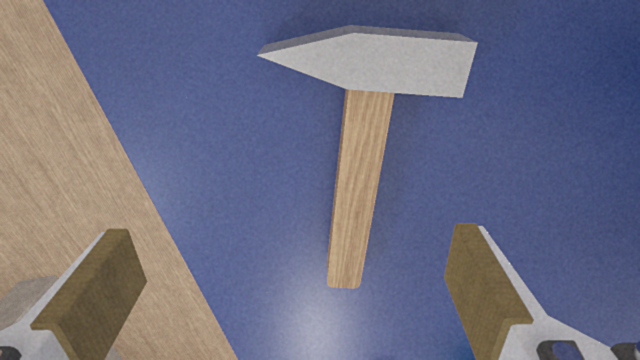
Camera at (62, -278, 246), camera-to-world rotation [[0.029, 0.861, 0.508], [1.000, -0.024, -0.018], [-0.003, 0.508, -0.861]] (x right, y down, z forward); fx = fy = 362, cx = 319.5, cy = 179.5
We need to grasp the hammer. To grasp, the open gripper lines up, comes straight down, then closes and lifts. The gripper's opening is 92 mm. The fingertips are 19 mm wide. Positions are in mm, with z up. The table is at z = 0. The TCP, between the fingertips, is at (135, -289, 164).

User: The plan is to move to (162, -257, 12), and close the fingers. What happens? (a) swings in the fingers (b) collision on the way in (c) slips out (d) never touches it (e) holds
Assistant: a

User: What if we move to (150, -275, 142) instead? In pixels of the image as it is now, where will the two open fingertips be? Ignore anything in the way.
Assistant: (214, 244) and (462, 240)

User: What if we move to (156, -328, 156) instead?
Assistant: (55, 286) and (319, 283)

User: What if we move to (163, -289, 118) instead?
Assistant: (201, 232) and (407, 229)

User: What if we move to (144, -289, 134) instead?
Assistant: (179, 219) and (420, 215)
